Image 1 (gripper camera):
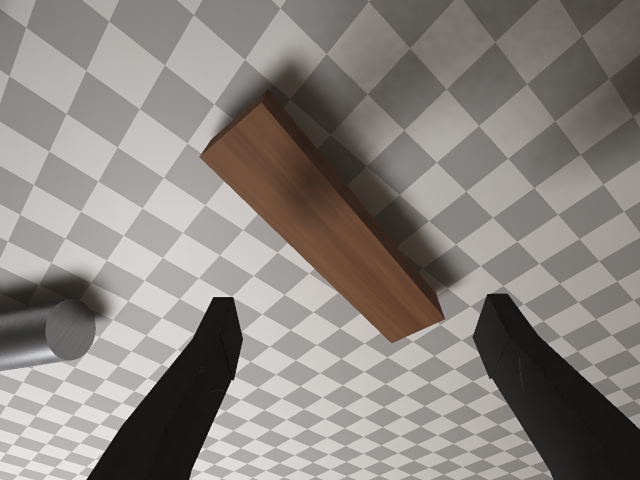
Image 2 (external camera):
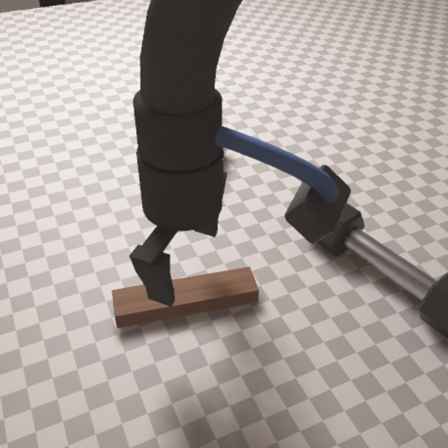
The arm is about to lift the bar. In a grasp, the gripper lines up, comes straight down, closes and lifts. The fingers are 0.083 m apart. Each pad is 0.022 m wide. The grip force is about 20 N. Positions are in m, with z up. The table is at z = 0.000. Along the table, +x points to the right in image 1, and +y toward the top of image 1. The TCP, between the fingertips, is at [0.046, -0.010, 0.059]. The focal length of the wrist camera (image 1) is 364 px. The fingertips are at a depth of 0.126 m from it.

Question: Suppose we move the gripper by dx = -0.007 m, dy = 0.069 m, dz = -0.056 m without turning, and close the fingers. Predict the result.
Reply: A finger catches its edge, and pushes it aside.

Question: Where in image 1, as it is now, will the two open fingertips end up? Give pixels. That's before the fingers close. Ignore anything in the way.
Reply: [224, 70] and [456, 64]

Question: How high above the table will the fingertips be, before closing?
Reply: 0.003 m

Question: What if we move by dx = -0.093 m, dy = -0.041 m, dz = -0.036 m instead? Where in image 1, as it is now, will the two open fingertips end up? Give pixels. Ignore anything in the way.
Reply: [76, 319] and [243, 317]

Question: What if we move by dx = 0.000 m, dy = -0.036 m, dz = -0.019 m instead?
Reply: [257, 342] and [443, 340]
